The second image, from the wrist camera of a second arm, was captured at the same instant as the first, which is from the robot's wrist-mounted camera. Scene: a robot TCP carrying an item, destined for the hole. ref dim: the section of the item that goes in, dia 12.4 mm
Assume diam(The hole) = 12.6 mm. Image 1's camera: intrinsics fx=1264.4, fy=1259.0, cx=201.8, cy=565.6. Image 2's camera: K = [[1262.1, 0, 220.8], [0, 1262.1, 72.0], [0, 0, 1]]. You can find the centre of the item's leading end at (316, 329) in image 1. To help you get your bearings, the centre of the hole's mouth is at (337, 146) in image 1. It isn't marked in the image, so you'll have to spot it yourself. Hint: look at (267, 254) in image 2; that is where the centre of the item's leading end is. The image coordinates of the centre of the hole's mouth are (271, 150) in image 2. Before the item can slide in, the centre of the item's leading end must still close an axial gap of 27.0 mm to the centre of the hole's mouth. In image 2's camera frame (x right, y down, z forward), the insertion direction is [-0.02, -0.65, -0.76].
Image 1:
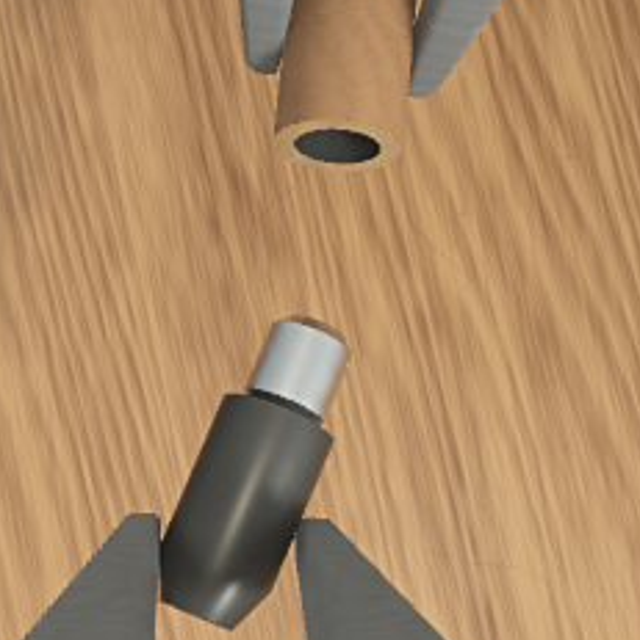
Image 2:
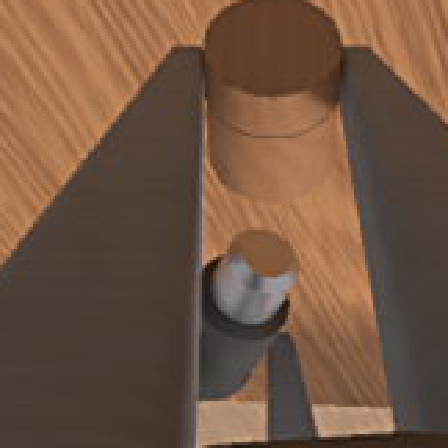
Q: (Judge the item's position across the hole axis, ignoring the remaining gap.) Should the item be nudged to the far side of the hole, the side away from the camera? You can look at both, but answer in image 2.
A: Yes

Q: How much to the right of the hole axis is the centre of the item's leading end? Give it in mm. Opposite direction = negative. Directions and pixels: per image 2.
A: -0.5
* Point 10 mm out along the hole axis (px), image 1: (330, 214)
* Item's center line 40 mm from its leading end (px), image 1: (207, 588)
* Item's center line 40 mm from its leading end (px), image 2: (203, 364)
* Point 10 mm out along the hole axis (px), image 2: (270, 190)
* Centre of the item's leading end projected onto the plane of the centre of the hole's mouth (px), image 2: (267, 155)
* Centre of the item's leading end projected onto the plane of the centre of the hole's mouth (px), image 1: (334, 144)
